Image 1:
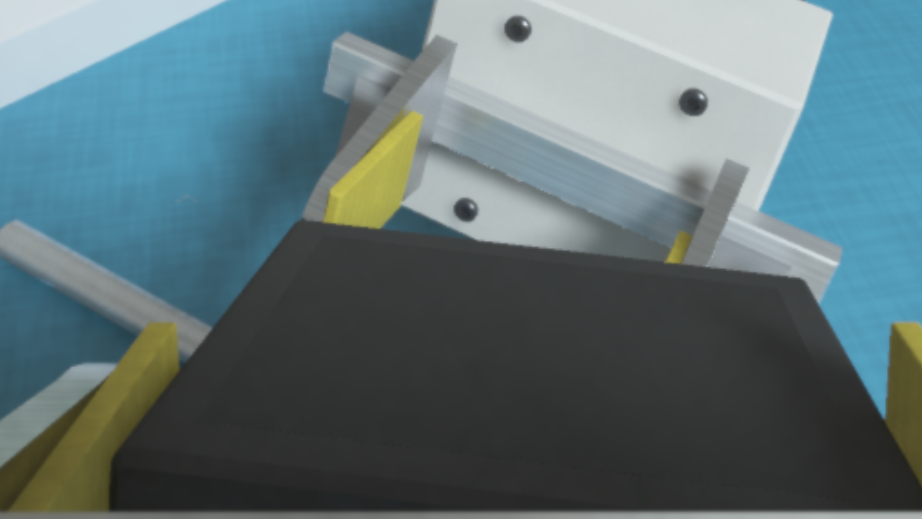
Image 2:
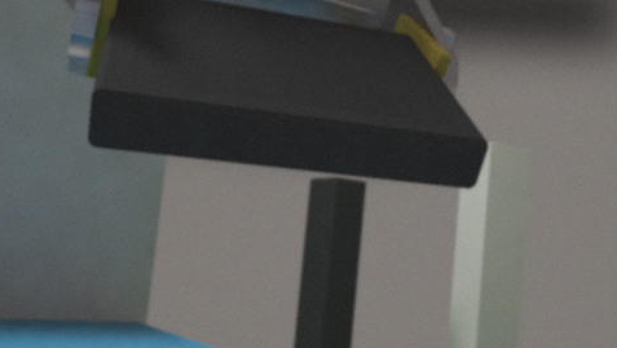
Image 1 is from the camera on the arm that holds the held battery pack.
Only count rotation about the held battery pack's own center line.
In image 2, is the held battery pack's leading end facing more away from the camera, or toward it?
Toward
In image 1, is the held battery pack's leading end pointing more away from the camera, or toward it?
Away
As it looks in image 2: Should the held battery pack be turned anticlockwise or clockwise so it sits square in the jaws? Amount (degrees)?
Clockwise, 6°
